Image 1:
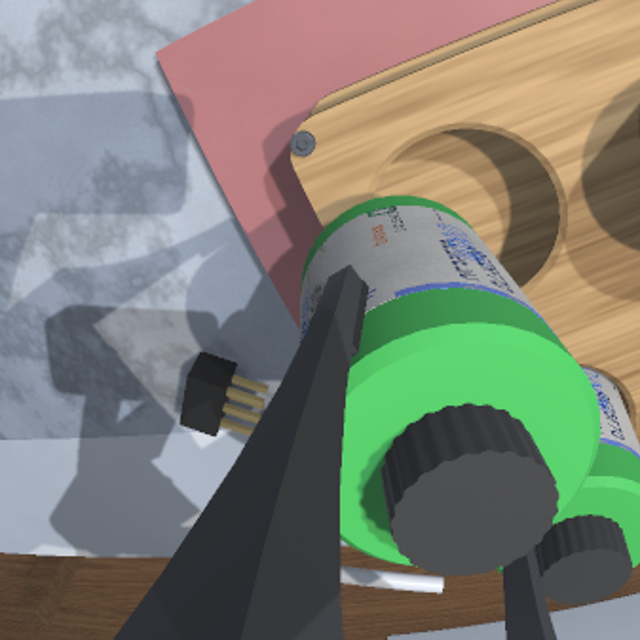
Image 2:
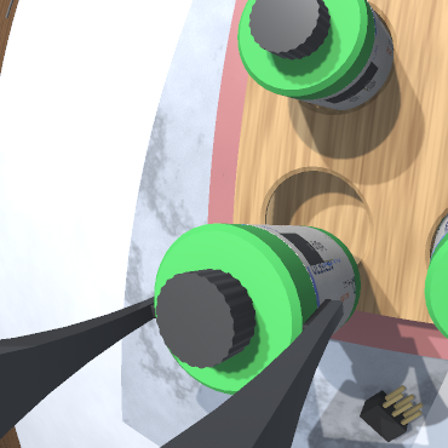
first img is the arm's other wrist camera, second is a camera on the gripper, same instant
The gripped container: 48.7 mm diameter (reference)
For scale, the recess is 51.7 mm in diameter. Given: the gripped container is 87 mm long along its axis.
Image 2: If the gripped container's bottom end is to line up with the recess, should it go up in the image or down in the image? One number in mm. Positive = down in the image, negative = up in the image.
-21
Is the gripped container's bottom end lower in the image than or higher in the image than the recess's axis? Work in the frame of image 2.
lower
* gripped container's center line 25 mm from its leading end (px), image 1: (410, 328)
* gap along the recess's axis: 14 mm
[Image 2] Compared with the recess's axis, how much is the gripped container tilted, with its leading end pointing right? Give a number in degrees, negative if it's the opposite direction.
-1
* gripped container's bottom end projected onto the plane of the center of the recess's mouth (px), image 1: (398, 262)
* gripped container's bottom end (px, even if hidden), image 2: (307, 281)
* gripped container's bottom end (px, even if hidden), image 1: (396, 285)
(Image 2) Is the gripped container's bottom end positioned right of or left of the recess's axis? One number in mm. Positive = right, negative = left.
1
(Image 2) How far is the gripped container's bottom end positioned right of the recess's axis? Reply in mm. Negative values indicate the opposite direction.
1
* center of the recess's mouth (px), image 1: (465, 224)
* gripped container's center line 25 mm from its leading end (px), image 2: (285, 289)
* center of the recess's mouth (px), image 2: (314, 227)
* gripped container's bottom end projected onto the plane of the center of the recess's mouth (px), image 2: (317, 272)
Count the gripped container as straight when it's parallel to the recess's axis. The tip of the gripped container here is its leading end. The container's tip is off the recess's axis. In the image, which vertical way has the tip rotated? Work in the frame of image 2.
Down
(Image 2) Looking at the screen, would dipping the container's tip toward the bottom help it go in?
No
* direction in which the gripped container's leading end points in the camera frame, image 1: [-0.17, -0.26, 0.95]
